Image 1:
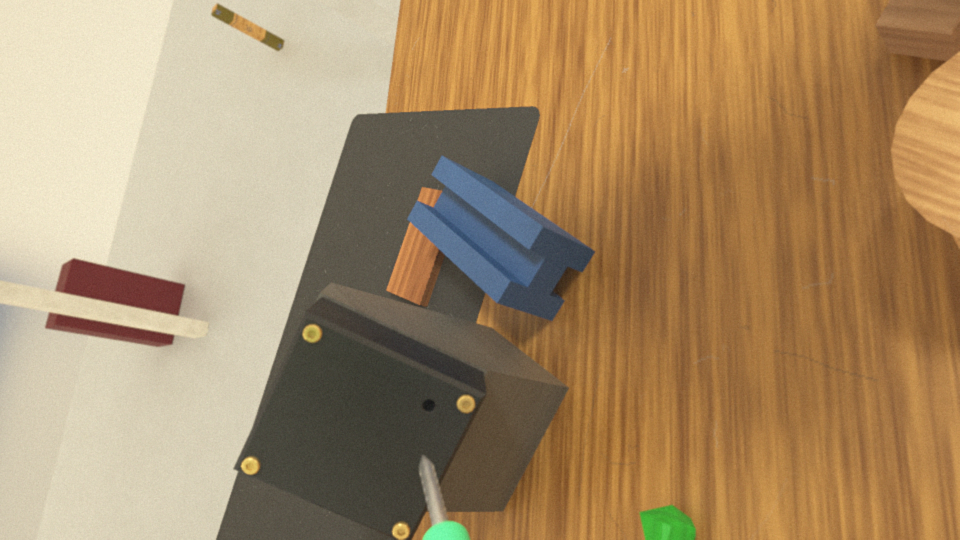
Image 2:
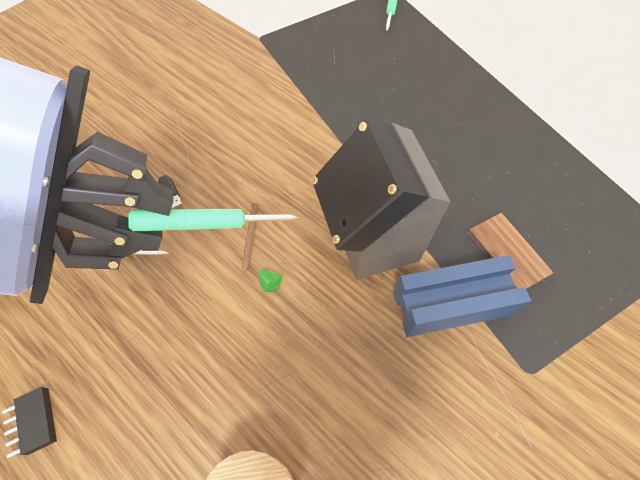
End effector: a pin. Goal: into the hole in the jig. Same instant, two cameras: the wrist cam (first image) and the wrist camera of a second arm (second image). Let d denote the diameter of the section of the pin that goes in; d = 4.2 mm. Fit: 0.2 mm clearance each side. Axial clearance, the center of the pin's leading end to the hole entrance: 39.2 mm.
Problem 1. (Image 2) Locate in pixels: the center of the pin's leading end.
[298, 217]
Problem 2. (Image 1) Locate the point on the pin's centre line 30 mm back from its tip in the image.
[439, 520]
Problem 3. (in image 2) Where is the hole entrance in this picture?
[343, 222]
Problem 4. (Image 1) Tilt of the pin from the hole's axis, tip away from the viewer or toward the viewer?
toward
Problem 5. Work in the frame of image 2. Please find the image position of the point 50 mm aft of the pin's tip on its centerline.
[220, 218]
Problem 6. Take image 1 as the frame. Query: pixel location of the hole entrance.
[429, 406]
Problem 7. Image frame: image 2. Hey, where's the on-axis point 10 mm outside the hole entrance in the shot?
[332, 221]
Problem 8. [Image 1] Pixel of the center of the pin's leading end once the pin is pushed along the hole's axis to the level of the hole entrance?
[429, 405]
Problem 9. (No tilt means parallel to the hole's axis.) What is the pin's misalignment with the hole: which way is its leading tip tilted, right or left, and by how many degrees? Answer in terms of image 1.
Left, 11 degrees
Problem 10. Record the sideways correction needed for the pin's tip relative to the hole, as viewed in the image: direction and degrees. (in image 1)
Right, 11°
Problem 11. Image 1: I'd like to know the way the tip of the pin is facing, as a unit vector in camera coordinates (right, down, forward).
[-0.21, -0.25, 0.95]
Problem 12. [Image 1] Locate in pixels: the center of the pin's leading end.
[423, 455]
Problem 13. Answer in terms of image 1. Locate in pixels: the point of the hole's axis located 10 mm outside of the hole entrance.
[427, 417]
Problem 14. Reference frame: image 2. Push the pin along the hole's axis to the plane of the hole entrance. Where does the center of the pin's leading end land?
[343, 223]
